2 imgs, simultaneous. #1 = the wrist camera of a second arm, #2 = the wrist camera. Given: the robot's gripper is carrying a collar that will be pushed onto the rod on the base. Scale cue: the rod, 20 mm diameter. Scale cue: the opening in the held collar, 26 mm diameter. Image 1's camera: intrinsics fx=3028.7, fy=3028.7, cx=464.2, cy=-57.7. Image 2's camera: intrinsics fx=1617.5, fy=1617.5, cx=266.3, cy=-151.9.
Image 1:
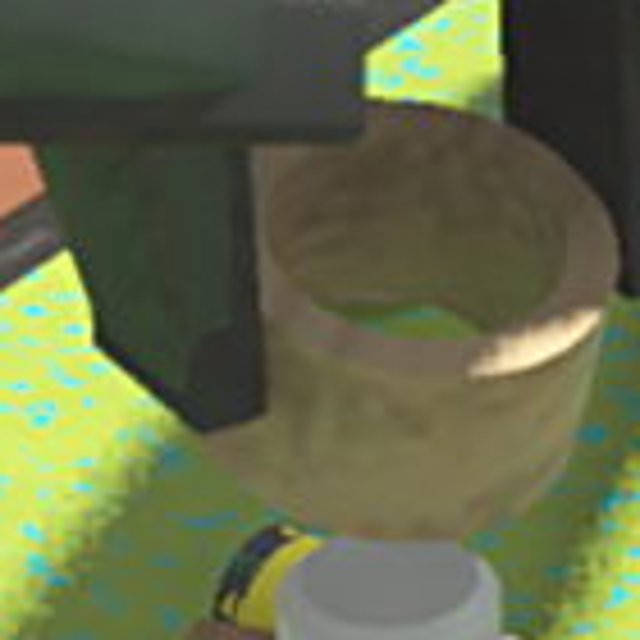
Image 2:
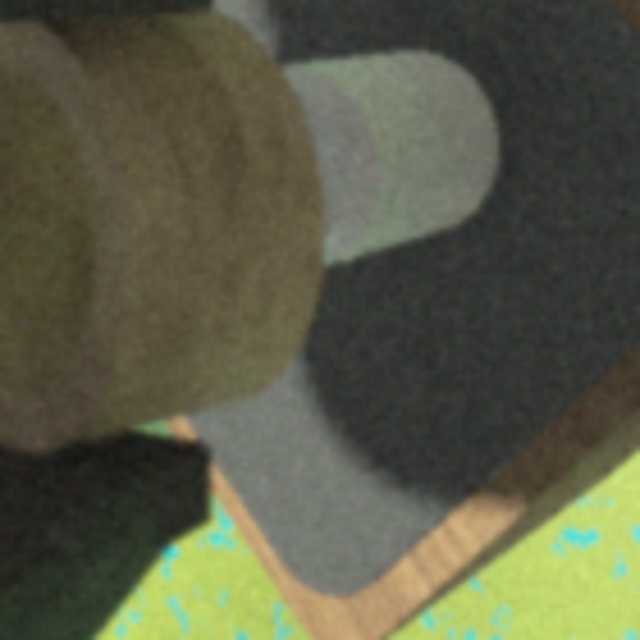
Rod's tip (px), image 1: (388, 575)
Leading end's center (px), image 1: (380, 395)
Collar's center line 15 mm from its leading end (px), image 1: (406, 268)
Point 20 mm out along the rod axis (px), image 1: (386, 378)
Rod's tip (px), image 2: (279, 169)
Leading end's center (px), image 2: (196, 201)
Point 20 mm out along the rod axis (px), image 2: (156, 195)
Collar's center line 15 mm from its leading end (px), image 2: (52, 221)
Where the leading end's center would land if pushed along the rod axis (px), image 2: (298, 178)
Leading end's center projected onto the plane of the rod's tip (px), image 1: (383, 561)
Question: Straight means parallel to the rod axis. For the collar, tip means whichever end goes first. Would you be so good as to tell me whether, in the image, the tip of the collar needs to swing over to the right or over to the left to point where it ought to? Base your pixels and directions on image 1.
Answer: It needs to swing 9° over to the right.
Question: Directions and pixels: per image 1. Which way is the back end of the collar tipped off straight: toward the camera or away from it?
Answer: The back end is tipped toward the camera.
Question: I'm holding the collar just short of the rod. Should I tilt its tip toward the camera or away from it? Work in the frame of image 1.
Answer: Toward the camera.
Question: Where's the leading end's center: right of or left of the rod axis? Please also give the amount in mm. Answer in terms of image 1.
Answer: Left, 1 mm
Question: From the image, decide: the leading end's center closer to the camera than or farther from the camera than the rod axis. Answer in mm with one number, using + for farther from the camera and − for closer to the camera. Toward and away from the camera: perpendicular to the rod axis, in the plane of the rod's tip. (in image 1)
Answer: 2
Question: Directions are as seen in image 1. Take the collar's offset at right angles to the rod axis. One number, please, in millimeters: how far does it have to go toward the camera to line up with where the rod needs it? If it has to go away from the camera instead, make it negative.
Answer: +2 mm
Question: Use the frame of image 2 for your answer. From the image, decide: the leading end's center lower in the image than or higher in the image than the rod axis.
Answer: Lower
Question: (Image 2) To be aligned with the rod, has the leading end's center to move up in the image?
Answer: Yes
